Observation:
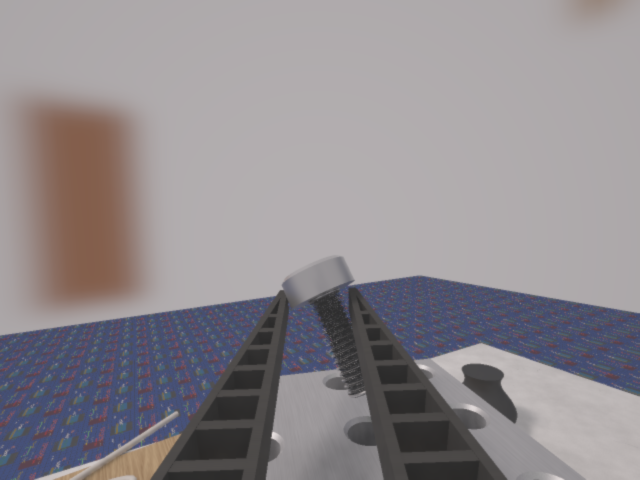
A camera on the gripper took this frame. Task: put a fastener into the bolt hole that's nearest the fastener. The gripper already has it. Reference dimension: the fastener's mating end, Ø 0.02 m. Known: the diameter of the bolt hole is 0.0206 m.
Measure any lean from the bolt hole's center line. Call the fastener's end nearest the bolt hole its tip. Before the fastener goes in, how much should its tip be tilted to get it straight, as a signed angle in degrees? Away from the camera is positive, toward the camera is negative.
+14°

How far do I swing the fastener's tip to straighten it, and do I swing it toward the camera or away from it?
14°, away from the camera

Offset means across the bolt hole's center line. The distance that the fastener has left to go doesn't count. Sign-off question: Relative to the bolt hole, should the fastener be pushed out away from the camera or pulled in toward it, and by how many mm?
In toward the camera, 4.3 mm

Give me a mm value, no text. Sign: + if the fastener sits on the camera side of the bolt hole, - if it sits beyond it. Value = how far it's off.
-4.3

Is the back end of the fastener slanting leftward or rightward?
It slants leftward.

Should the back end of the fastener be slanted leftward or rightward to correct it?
It should be slanted rightward.

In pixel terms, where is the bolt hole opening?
(367, 430)

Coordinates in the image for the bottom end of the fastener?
(366, 389)

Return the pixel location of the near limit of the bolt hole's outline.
(368, 443)

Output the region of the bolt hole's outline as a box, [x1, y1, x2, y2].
[347, 418, 388, 443]

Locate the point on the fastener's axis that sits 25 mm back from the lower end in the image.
(345, 343)

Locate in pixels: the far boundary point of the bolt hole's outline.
(367, 418)

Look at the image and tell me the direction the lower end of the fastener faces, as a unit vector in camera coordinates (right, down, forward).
[0.41, 0.88, -0.22]

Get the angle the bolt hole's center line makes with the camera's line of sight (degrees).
57

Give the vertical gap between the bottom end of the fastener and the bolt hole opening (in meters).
0.0189

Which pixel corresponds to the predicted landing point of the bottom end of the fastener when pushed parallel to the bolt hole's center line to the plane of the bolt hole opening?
(367, 424)
